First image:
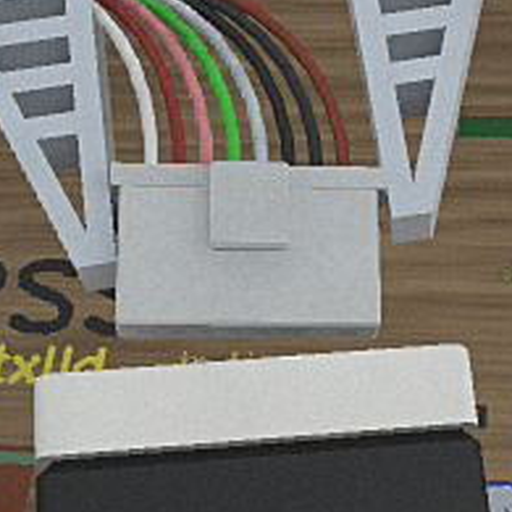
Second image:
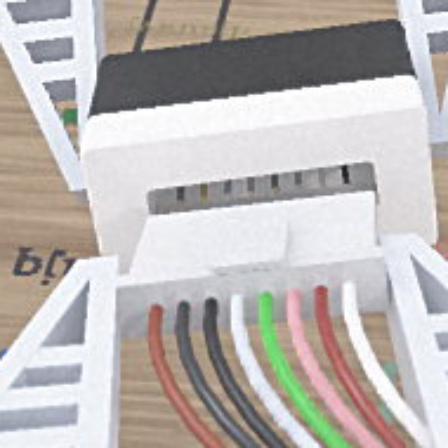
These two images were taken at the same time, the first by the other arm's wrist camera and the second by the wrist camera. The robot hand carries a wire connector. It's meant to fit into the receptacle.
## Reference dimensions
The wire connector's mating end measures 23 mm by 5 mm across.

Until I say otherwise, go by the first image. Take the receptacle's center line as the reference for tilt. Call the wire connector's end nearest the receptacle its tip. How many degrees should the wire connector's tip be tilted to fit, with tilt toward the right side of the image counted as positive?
4.5°
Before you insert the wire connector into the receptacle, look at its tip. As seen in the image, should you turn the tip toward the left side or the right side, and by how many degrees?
The right side, 4.5 degrees
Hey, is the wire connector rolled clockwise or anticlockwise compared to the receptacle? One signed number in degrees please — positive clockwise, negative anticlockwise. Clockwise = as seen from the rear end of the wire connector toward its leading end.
-1.2
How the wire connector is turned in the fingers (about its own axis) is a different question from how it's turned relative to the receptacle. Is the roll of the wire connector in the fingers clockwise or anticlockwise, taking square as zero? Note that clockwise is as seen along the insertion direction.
anticlockwise
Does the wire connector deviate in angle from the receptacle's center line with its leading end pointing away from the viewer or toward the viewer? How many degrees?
4.7° away
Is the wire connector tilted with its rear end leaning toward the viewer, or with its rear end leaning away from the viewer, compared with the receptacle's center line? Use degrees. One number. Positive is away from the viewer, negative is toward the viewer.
-4.7
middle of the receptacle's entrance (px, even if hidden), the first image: [252, 391]
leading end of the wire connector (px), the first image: [248, 332]
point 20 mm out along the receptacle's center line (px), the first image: [236, 182]
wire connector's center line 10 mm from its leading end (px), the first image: [248, 224]
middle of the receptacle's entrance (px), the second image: [263, 199]
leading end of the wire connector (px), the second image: [264, 224]
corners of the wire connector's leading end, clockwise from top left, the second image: [146, 215], [374, 189], [381, 233], [155, 259]
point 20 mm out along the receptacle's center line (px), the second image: [266, 310]
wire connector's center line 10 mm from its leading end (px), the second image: [256, 273]
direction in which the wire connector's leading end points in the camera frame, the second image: [0.00, -0.34, 0.94]
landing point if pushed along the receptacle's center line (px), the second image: [263, 197]
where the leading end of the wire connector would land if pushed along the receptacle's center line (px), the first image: [252, 390]
